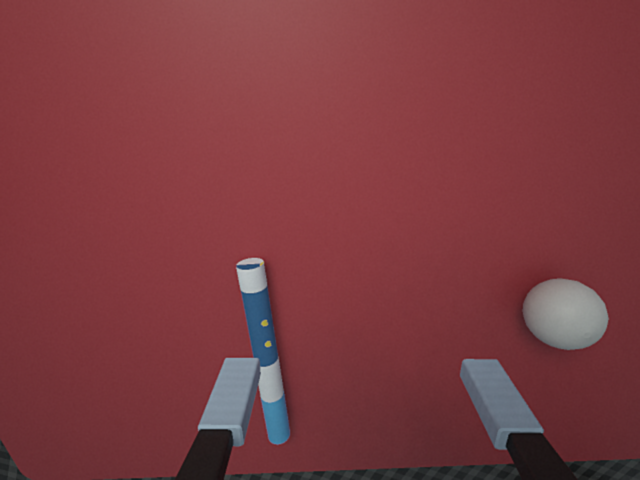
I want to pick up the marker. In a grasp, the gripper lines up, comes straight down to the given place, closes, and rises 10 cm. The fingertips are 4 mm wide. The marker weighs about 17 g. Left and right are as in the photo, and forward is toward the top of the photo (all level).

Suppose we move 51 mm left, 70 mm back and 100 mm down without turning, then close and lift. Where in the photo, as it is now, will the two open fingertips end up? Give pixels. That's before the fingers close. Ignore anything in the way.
(219, 340) and (313, 341)

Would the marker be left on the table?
No.
